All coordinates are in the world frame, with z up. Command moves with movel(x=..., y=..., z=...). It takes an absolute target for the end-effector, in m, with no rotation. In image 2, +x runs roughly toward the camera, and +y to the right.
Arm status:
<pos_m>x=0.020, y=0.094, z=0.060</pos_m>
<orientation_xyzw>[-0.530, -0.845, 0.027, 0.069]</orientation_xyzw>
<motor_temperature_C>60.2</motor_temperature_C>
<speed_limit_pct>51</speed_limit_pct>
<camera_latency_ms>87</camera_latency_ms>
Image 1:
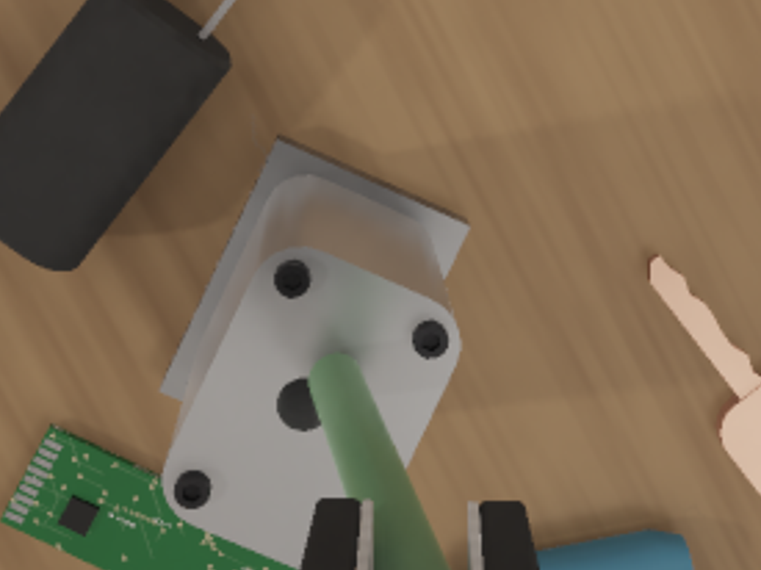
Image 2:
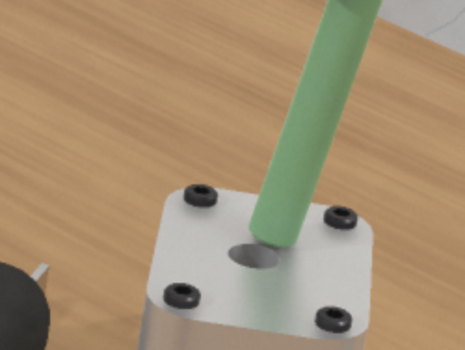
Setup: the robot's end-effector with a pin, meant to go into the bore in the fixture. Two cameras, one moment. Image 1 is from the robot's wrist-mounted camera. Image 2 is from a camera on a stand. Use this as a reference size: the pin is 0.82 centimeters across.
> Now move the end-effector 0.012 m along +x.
movel(x=0.032, y=0.094, z=0.060)

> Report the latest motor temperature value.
60.2 C
